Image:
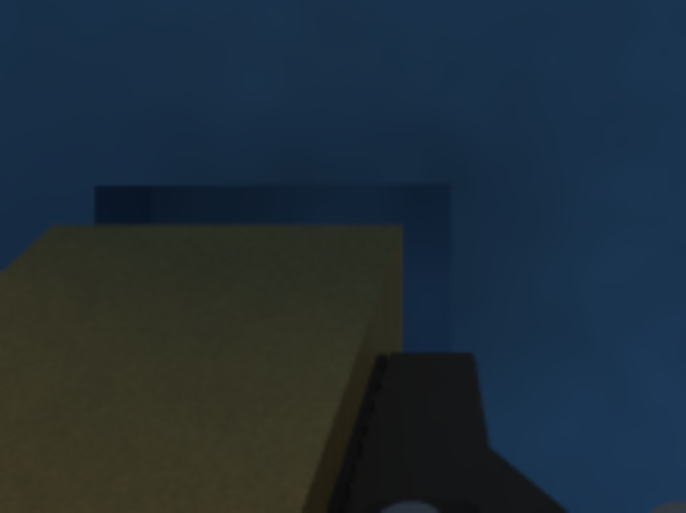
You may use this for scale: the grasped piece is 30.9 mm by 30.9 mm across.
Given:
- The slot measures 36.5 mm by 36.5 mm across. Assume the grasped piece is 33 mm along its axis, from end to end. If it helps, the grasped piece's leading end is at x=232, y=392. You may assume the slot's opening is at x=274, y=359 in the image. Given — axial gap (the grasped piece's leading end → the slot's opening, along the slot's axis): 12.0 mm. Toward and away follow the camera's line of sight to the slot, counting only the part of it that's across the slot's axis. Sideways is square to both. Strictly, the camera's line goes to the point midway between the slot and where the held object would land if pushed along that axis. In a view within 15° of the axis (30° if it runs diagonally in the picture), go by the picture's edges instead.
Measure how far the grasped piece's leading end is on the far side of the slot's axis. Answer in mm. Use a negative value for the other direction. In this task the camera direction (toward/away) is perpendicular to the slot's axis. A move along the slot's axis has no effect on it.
-5
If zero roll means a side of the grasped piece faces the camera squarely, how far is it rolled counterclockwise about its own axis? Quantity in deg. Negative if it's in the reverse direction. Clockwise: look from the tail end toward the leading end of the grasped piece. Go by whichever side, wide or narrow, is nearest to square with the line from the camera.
28
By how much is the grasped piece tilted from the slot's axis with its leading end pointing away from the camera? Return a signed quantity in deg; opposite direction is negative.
1
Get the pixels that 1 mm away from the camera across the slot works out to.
9.6
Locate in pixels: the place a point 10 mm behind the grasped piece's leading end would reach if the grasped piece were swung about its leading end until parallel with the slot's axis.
x=185, y=487
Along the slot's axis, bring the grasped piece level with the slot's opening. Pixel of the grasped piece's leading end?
x=274, y=305
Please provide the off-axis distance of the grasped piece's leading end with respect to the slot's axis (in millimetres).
6 mm
